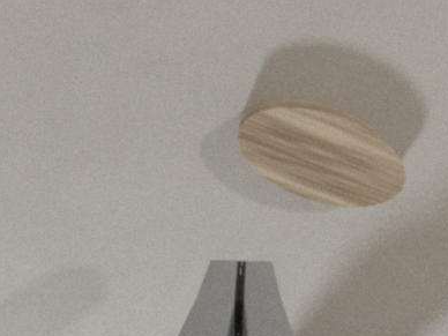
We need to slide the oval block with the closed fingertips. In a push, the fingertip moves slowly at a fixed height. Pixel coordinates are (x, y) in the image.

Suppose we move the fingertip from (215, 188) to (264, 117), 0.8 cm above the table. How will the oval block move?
It slides, and turns clockwise by about 35° (seen from above).

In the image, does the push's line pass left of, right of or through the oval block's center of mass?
Left of it

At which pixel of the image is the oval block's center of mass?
(320, 153)

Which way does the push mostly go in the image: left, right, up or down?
up
